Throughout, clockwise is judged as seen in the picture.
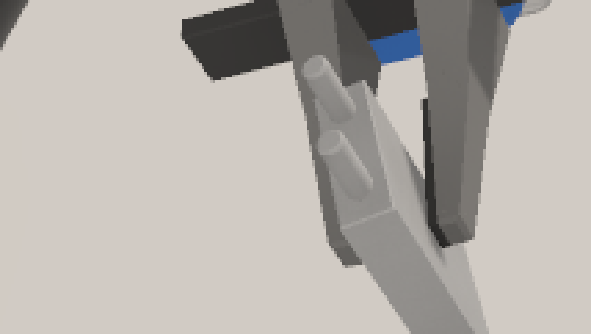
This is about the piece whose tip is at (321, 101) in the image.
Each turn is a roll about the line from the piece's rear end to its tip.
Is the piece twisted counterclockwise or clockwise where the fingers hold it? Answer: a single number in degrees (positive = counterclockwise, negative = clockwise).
10.4
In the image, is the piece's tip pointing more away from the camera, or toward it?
toward
